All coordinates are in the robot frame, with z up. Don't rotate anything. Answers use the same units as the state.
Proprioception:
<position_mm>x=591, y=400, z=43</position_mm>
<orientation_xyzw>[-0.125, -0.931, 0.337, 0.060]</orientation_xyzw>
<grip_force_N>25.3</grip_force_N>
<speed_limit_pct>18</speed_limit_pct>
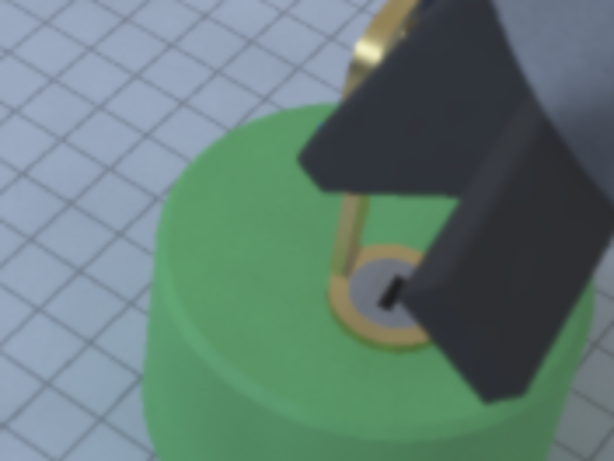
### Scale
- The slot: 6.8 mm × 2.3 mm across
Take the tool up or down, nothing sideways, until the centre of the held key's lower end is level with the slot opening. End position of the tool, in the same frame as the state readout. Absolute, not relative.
x=591, y=400, z=38
